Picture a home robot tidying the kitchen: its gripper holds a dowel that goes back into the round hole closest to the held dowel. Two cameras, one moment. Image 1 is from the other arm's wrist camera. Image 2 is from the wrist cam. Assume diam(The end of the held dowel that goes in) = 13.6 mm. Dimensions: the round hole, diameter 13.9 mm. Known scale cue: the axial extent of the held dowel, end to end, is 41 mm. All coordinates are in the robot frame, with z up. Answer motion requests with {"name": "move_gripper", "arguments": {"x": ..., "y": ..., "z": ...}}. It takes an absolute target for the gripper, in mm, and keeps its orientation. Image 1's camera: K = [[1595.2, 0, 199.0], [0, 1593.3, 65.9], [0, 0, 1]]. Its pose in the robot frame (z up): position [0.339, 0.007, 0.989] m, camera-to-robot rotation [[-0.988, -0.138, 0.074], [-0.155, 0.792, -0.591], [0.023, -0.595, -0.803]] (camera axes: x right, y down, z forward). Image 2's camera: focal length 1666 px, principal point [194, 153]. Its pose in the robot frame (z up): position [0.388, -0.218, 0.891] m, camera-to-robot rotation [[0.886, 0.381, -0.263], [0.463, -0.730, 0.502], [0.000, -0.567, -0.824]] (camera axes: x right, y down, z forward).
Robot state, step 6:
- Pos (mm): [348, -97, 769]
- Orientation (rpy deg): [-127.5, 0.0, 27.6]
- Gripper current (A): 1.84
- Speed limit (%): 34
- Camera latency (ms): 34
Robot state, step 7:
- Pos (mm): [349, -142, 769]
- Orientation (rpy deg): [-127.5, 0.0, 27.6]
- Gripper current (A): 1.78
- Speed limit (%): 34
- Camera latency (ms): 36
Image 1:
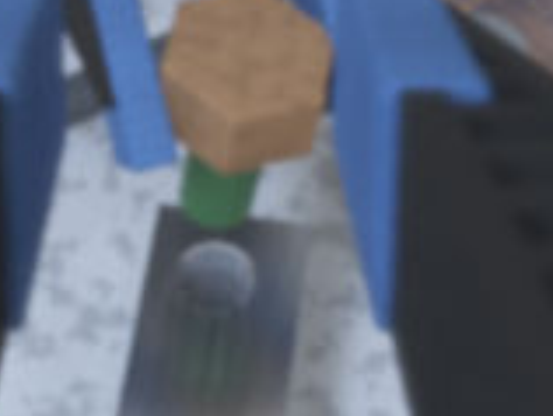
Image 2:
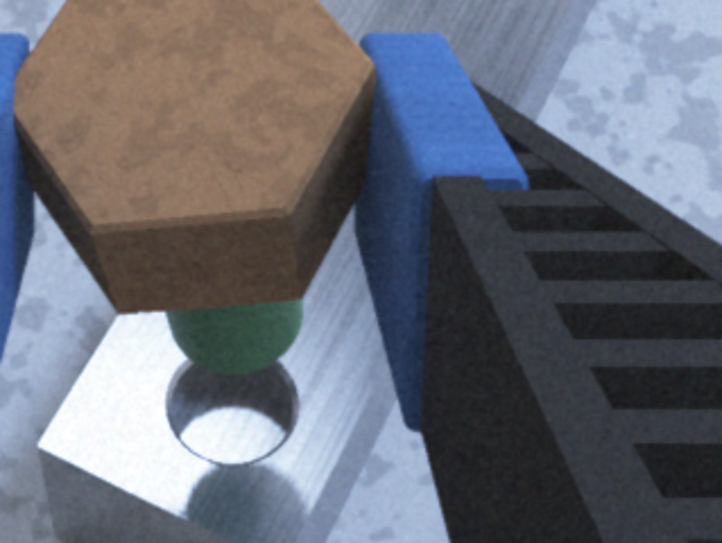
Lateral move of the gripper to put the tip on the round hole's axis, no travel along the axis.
{"name": "move_gripper", "arguments": {"x": 348, "y": -140, "z": 769}}
